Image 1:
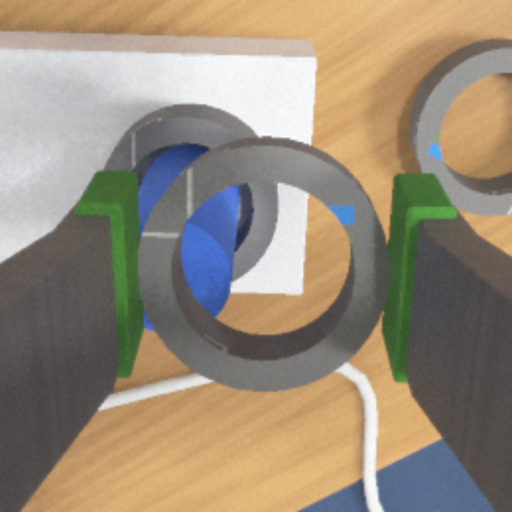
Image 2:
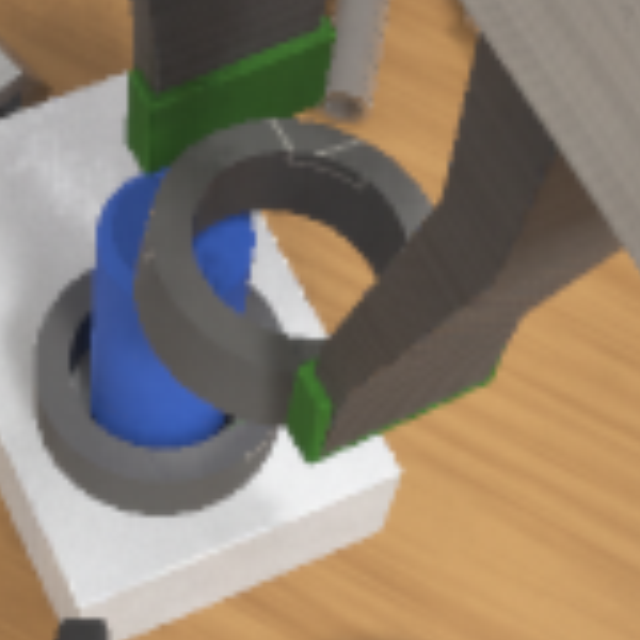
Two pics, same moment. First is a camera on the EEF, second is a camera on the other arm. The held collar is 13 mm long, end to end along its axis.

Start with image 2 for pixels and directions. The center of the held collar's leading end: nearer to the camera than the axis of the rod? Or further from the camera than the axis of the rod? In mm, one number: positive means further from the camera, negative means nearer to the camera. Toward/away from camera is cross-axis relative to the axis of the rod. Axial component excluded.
-9.7

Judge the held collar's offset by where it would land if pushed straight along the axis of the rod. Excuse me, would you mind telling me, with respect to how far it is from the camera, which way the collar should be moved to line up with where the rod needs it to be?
Farther from the camera

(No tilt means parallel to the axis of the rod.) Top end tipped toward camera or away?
away

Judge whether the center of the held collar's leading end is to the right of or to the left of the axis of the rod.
Right

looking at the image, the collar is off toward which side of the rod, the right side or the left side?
the right side

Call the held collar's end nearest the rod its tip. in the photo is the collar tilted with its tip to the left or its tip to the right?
left

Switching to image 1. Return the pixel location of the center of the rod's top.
(168, 283)

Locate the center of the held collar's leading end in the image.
(265, 254)

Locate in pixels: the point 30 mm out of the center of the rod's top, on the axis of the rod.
(148, 364)

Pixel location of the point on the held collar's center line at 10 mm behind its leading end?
(263, 268)

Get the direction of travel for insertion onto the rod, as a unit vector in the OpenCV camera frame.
[0.04, -0.44, 0.90]

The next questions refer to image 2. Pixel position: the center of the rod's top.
(176, 229)

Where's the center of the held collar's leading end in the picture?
(279, 299)

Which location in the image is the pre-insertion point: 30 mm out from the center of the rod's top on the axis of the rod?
(188, 107)

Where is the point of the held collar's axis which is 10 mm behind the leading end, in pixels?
(295, 257)

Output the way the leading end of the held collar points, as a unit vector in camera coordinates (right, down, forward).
[-0.12, 0.64, 0.76]

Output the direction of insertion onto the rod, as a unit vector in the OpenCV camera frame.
[0.00, 0.57, 0.82]

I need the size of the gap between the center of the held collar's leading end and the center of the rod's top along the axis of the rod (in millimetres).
2.9

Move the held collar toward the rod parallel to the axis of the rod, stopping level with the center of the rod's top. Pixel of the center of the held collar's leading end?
(277, 310)

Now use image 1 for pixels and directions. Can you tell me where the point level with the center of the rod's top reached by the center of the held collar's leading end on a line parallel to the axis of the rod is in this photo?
(265, 248)

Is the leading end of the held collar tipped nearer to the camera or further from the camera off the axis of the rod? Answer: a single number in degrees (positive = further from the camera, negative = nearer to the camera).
8

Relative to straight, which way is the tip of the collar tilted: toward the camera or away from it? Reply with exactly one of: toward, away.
away
